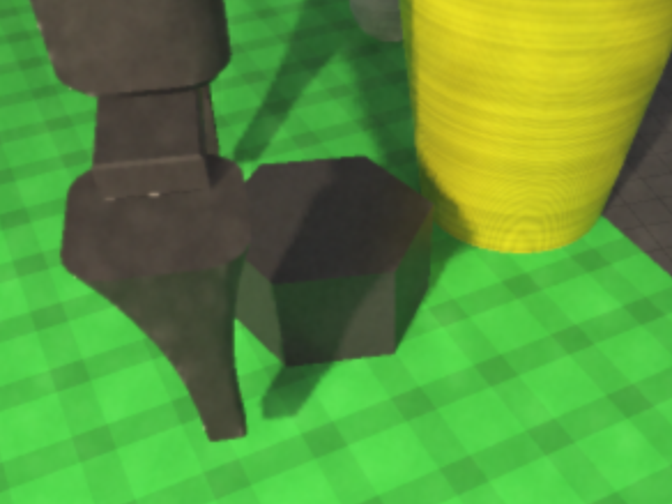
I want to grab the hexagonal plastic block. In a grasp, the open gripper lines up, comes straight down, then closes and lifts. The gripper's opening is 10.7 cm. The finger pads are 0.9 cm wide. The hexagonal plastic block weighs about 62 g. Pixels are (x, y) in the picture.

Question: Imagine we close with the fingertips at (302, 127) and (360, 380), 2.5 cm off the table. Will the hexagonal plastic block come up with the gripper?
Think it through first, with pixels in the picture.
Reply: Way in: clear.
The fingers overlap it by 0.4 cm from their tips.
Width at the pads: 5.1 cm
Once gripped, the pads press on it head-on.
Weight: about 62 g
Center of mass: (326, 258), 0.1 cm horizontally from the middle of where it's gripped
The pads can hold that.
Answer: Yes
